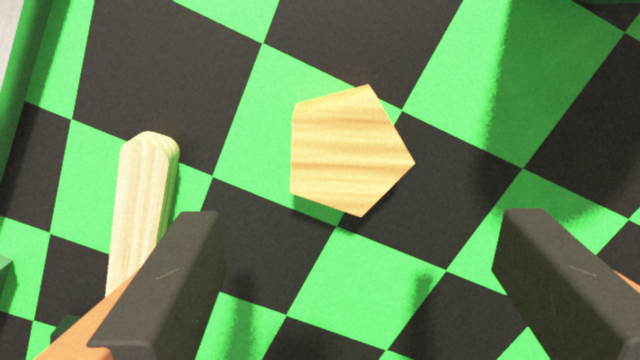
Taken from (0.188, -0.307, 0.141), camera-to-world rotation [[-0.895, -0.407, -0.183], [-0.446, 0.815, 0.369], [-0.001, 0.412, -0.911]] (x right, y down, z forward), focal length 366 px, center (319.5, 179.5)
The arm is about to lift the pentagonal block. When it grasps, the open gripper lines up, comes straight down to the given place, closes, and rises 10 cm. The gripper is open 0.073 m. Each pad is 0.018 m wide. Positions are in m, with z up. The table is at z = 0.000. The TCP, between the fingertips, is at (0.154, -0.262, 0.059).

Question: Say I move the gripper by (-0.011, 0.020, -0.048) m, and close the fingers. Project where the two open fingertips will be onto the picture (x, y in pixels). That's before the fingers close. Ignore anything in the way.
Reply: (260, 224) and (436, 223)

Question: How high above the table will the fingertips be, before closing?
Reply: 0.011 m

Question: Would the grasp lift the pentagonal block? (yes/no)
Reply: no
